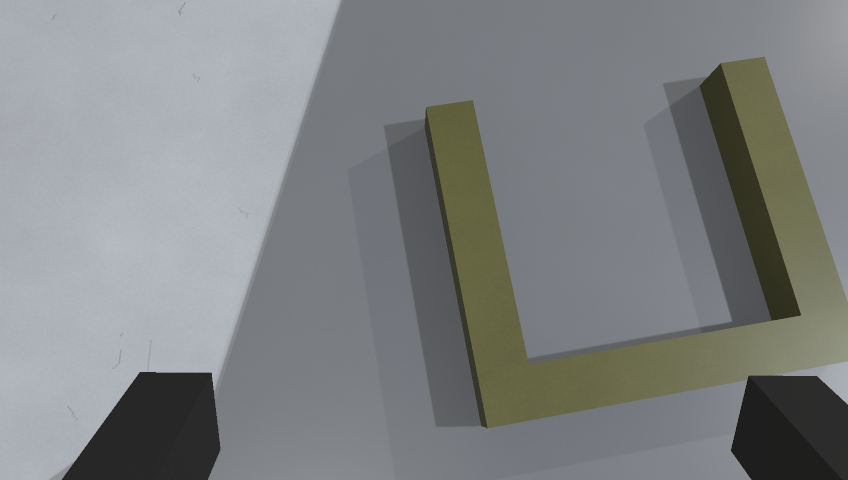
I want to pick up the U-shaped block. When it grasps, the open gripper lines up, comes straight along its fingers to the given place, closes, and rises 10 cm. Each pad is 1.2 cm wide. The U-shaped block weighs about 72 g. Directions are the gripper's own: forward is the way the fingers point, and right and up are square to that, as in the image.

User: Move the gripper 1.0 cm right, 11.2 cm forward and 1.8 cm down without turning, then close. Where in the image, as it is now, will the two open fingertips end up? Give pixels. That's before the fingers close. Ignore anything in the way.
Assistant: (359, 238) and (583, 241)

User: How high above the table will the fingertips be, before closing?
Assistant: 2.2 cm

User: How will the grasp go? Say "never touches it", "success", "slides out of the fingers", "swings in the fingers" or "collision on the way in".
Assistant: never touches it
